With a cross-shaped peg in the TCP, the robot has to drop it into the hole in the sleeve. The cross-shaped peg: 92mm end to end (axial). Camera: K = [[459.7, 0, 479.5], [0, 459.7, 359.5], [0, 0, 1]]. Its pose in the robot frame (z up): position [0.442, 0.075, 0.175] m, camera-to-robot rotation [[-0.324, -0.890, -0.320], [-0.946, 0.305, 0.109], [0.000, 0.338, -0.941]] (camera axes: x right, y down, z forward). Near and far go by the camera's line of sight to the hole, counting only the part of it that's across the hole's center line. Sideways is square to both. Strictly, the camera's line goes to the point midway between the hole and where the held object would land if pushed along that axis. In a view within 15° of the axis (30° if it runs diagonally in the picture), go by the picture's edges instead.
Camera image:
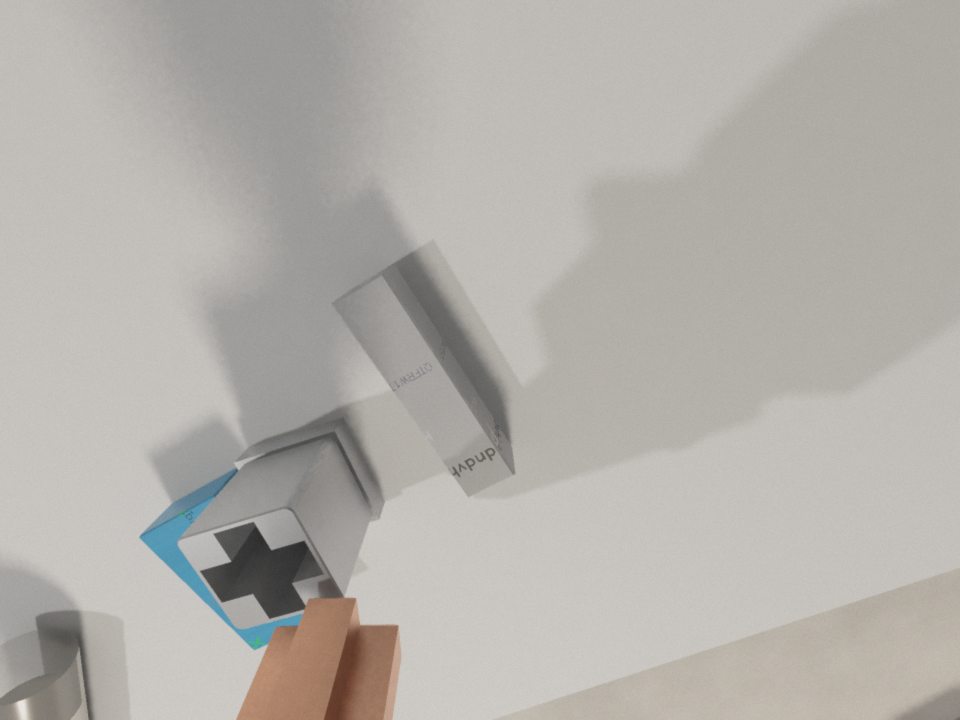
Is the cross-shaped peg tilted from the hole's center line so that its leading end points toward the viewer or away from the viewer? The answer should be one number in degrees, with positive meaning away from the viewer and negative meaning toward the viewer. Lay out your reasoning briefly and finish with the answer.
Leading end at [341, 636]
10 mm back along its center line: [328, 682]
If it were straight, that would be at [327, 680]
The difference has a component of 1.4 px away from the viewer
At about 3.44 px/mm, that's 1.4 / 3.44 = 0.4 mm
Its back end leans asin(0.4 / 10) = 2° that way, so its leading end points toward the viewer
Answer: -2

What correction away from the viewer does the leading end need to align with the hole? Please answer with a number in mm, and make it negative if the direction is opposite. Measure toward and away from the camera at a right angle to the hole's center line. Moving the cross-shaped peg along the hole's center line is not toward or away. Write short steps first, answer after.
Leading end at [341, 636], hole at [261, 572]
Gap along the axis ≈ 7.6 mm
Pushed straight in, it lands at [350, 608]
Its miss has a component of 5.8 px away from the viewer
Scale that way ≈ 3.19 px/mm
Offset = 5.8 / 3.19 = 1.8 mm
Answer: -1.8

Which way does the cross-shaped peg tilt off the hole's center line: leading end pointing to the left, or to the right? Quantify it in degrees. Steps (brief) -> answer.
Leading end at [341, 636]
10 mm back along its center line: [328, 682]
If it were straight, that would be at [327, 680]
The difference has a component of 1.7 px to the right
At about 4.81 px/mm, that's 1.7 / 4.81 = 0.4 mm
Its back end leans asin(0.4 / 10) = 2° that way, so its leading end points to the left
Answer: 2 degrees left

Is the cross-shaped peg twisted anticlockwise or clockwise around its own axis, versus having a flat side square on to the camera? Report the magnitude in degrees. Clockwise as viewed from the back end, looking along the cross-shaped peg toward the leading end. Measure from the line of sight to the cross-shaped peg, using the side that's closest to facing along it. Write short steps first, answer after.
Across its leading end, its midline runs from [286, 637] to [395, 636]
Square to the camera, that would run from [286, 626] to [394, 647]
So it's rolled about 17° anticlockwise
Answer: 17 degrees anticlockwise

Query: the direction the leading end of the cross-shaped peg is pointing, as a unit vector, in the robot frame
[0.05, 0.00, -1.00]

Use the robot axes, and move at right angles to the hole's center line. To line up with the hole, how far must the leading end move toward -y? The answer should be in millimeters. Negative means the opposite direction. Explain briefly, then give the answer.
Move to the right ≈ -22.6 mm, along [-0.69, -0.72, 0.00]
Move away from the viewer ≈ -1.8 mm, along [-0.72, 0.69, 0.00]
y: -22.6 × -0.72 + -1.8 × 0.69 = 15.0 mm
Answer: -15.0

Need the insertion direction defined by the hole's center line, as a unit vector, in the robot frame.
[0.00, 0.00, -1.00]

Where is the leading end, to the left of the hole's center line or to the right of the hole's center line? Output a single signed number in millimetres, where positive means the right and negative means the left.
22.6

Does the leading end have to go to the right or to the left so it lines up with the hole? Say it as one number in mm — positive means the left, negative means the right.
22.6

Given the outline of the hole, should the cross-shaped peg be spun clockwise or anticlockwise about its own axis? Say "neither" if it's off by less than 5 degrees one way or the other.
Anticlockwise

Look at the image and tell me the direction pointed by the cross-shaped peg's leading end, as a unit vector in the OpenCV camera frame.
[-0.01, -0.39, 0.92]

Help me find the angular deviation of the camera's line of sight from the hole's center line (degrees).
49

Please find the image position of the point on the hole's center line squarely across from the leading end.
[246, 599]
